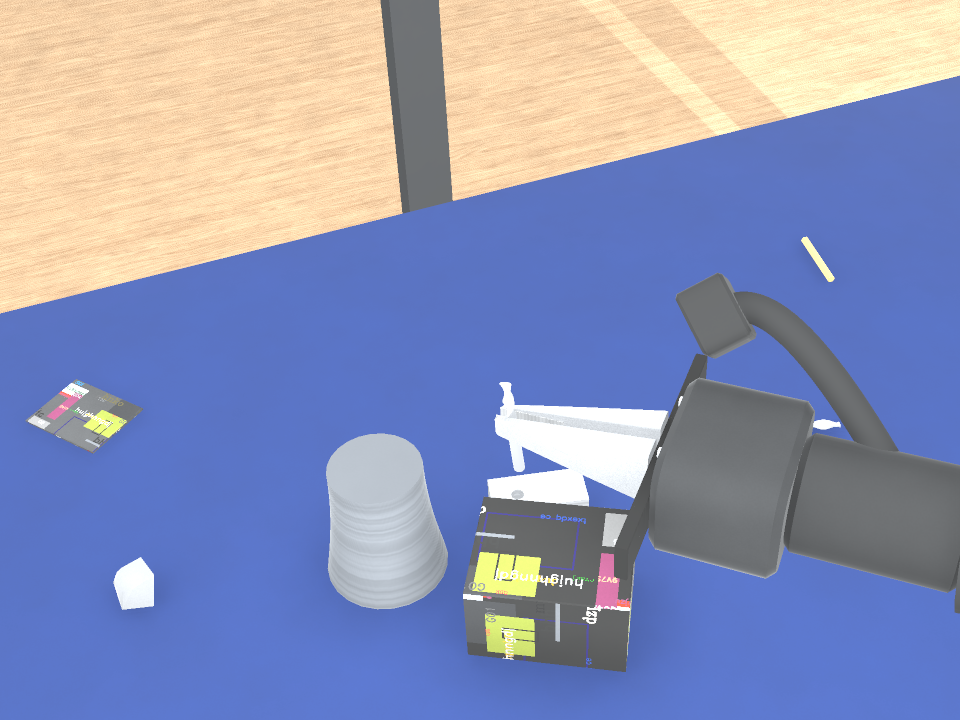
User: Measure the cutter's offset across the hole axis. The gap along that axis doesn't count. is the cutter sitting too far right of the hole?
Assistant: yes
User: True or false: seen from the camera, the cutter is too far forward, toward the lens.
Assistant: True
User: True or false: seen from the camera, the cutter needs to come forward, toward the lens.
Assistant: False
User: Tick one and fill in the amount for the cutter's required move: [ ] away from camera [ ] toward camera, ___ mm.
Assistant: Away from camera, 2 mm
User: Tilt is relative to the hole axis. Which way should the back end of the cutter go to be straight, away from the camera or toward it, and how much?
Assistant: Away from the camera, 10 degrees.
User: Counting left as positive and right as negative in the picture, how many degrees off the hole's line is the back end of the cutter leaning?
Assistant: 4°
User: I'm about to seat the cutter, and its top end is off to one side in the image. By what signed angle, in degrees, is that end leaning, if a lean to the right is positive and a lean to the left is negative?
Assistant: -4°
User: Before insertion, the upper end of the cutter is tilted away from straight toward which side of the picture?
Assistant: Left
